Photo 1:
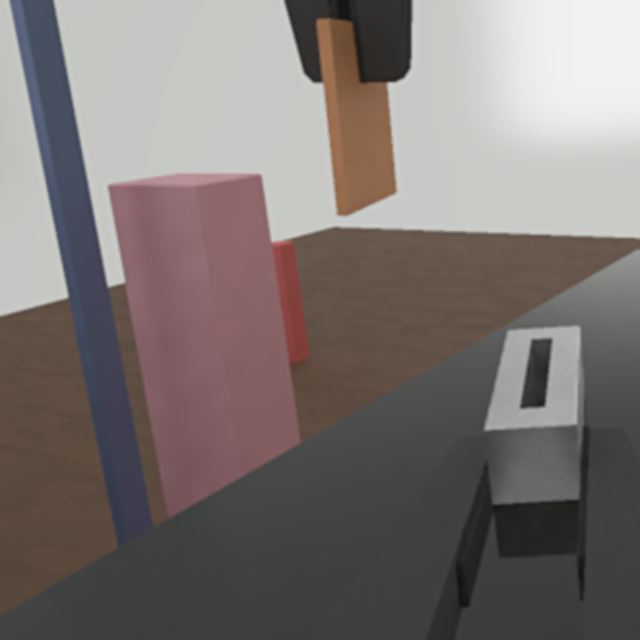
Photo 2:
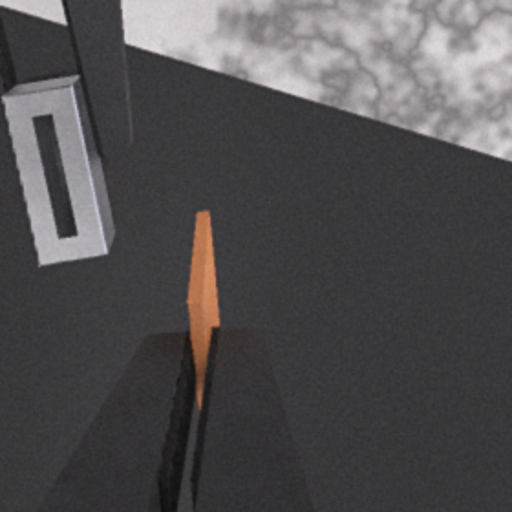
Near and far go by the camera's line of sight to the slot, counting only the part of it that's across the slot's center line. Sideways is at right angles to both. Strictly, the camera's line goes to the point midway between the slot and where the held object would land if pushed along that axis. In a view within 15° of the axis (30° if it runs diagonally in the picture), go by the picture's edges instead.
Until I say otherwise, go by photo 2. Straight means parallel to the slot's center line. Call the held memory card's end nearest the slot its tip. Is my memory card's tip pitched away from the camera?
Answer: No.

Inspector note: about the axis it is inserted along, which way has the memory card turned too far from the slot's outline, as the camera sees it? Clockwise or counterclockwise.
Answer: clockwise

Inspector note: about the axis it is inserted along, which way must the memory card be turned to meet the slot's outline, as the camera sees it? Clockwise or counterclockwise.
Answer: counterclockwise

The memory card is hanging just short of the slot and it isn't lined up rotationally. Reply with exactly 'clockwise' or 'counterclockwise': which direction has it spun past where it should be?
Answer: clockwise

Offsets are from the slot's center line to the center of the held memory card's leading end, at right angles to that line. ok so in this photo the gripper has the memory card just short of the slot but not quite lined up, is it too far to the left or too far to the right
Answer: too far to the right
